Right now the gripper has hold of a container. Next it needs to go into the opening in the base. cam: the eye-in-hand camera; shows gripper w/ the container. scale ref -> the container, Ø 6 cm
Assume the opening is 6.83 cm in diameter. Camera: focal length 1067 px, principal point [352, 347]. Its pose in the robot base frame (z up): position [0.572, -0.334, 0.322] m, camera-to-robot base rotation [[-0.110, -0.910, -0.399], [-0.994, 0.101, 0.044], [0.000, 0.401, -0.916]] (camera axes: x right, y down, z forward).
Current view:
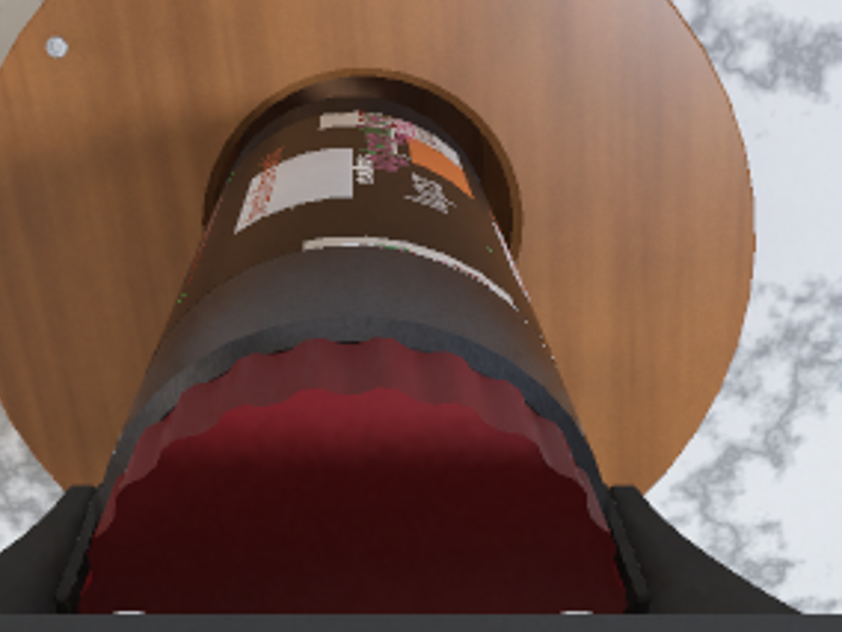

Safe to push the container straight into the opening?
Yes. It's lined up and straight, so push it straight in.

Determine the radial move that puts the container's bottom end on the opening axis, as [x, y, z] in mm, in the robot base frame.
[-0.9, -2.2, 0.0]

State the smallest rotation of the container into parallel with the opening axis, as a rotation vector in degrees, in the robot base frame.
[0, 0, 0]

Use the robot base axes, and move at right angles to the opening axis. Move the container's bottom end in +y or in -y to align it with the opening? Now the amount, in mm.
-y, 2 mm

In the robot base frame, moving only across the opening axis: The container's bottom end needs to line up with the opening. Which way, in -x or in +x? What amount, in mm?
-x, 1 mm

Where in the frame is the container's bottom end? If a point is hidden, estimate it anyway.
[352, 228]

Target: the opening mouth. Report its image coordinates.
[362, 231]

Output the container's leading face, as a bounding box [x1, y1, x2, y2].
[228, 103, 476, 342]

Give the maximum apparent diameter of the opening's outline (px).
302 px

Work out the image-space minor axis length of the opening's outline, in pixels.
289 px

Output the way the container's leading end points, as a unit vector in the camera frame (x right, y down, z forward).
[0.00, -0.40, 0.92]

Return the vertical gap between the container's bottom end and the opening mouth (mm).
0 mm

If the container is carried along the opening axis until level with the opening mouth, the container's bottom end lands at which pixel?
[352, 228]
